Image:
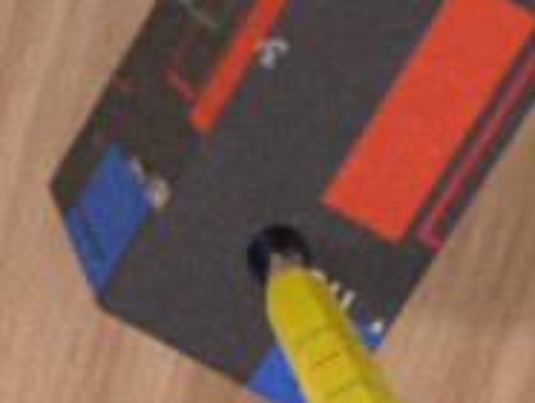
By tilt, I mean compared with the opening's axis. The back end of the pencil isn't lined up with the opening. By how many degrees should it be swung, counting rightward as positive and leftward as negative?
+5°
